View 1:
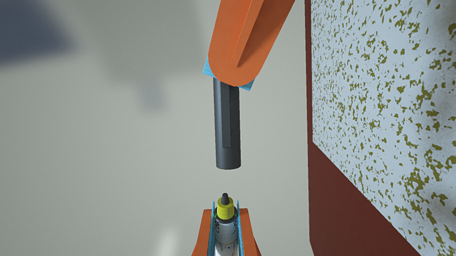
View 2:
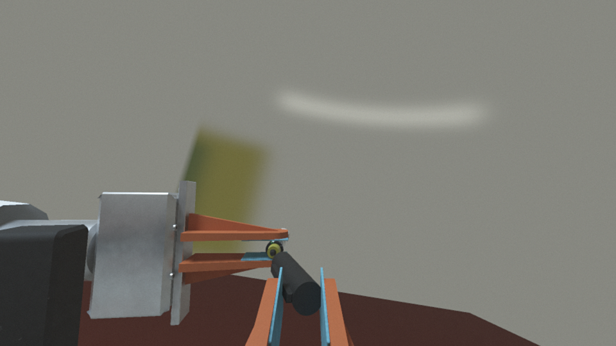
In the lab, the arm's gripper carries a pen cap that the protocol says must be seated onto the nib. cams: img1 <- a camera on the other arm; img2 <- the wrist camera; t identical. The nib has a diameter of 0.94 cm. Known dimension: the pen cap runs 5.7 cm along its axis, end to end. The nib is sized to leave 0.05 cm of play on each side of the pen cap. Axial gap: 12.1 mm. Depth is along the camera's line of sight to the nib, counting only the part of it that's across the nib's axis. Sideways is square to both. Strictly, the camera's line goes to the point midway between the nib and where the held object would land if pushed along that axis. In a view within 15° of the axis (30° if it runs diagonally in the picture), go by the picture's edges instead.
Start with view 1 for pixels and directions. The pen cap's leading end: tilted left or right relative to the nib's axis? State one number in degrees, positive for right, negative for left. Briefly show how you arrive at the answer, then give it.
Leading end at (228,165)
30 mm back along its center line: (226,110)
If it were straight, that would be at (227,112)
The difference has a component of 0.3 px left
At about 1.99 px/mm, that's 0.3 / 1.99 = 0.2 mm
Its rear end leans asin(0.2 / 30) = 0° that way
Final answer: 0

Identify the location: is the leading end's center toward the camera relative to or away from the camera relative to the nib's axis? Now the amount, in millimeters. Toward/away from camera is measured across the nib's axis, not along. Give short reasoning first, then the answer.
View 1: leading end at (228,165), nib at (225,194)
View 2: leading end at (282,262), nib at (272,254)
Let g be the gap along the axis, d the offset away from view 1's camera, and s the offset to the right in view 1
s ≈ 2.2 mm
In view 1 it looks 14.4 mm out along the axis: 0.74 g + 0.67 d - 0.01 s = 14.4
In view 2 it looks 8.2 mm across the axis (right is positive): 0.86 d + 0.5 s = 8.2
Solving: g = 12.0 mm, d = 8.3 mm
Final answer: Away, 8.3 mm

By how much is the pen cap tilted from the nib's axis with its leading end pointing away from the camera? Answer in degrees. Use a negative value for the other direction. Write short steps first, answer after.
If it were straight, the pen cap would be seen about 56° from end-on
It's seen about 73° from end-on
Its rear end leans 73 - 56 = 17° away from the camera, so its leading end points toward the camera
Final answer: -17
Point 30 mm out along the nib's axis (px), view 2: (264,267)
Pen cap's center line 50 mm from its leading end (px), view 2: (303,291)
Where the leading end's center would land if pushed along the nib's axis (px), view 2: (283,257)
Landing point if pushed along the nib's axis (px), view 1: (228,184)
